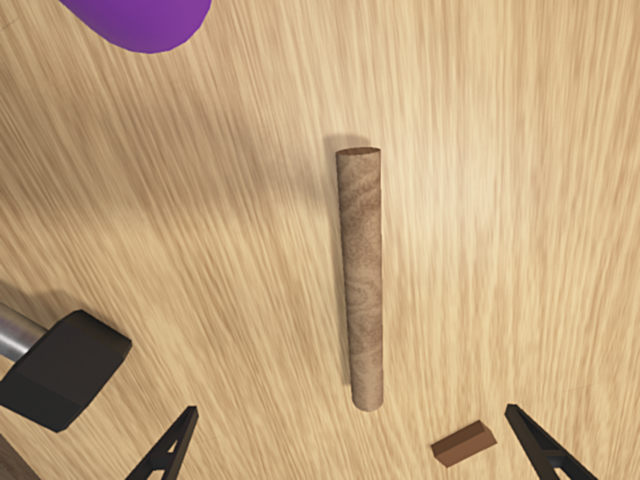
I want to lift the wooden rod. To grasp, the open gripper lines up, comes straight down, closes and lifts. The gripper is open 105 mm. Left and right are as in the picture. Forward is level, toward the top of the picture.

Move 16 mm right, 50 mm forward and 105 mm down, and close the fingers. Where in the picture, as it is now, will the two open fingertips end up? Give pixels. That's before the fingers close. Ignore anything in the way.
[274, 187] and [459, 185]

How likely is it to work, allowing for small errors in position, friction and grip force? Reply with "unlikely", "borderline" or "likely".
likely
